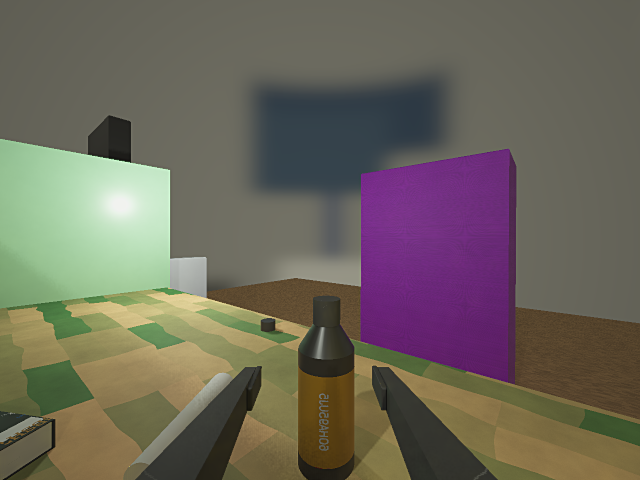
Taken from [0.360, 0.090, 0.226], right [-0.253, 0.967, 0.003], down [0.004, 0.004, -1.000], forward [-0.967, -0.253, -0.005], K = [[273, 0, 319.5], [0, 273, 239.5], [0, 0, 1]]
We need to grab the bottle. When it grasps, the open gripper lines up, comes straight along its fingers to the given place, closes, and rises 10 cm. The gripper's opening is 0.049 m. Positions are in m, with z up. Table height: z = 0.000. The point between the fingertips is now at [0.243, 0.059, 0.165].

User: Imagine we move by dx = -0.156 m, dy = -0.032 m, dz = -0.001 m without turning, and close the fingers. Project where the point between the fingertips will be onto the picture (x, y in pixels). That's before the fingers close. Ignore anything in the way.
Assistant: [327, 298]

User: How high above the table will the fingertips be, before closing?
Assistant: 0.165 m

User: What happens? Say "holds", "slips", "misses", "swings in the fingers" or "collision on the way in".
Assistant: holds
